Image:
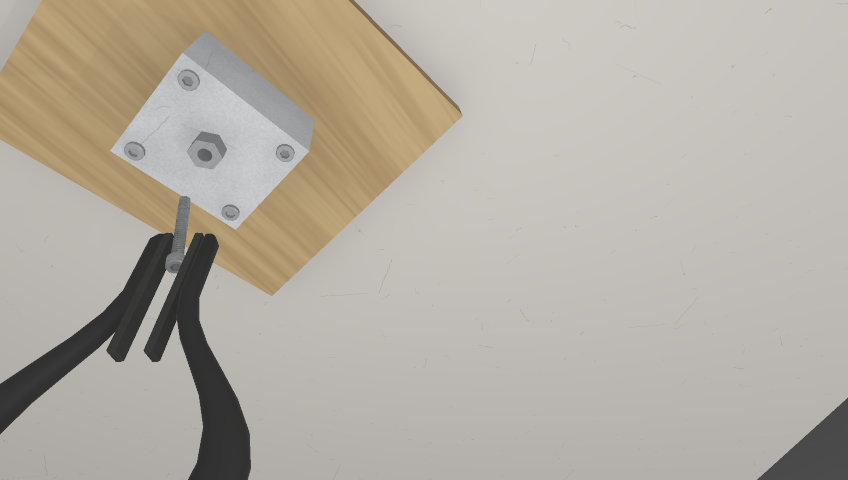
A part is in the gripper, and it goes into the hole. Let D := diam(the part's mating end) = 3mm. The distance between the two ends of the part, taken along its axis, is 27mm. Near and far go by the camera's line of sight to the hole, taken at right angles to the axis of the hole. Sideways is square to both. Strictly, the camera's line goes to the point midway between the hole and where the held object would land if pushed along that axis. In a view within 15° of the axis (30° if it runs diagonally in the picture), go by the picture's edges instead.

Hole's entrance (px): (204, 155)
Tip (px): (185, 199)
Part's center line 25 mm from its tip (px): (176, 261)
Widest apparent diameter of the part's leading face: 12 px
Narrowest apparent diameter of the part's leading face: 8 px
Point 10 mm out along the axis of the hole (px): (196, 169)
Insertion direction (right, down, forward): [-0.11, -0.58, 0.81]
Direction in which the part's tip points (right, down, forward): [-0.26, -0.65, 0.71]
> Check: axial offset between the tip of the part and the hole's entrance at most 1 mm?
No
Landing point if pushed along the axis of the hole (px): (205, 161)
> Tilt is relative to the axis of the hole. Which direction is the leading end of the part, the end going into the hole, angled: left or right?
left
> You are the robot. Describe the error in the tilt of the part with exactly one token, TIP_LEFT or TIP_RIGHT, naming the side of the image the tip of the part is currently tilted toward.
TIP_LEFT
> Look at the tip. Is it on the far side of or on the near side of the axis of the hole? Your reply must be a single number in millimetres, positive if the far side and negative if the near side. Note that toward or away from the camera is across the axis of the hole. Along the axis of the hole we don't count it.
1.9
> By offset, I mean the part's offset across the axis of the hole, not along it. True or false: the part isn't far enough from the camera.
False
